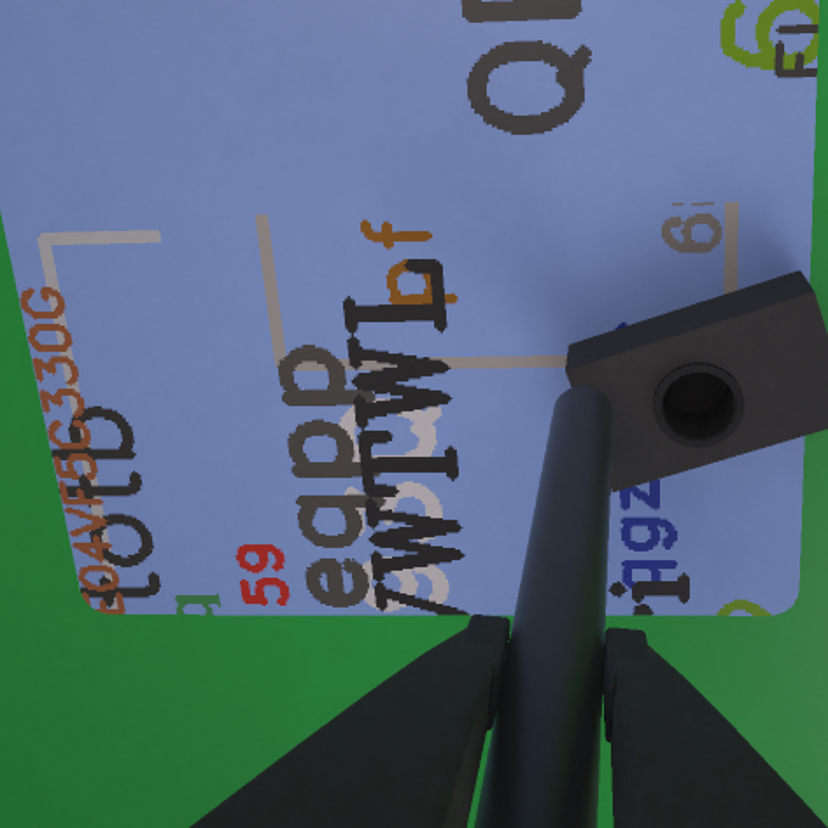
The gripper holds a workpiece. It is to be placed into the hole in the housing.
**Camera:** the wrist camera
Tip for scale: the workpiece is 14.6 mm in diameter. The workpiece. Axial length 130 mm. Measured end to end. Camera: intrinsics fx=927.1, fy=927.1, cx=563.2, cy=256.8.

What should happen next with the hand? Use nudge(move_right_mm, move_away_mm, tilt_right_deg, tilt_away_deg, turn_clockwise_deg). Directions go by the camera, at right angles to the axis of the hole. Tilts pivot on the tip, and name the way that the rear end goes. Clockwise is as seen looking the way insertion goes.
nudge(28.3, 4.4, 1, 1, 0)
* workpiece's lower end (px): (583, 414)
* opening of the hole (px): (698, 406)
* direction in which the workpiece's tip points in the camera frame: [0.07, -0.26, 0.96]
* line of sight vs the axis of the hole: 25°
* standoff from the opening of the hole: 10.2 mm
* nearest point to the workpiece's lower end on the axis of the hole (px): (702, 425)
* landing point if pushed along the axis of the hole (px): (584, 396)
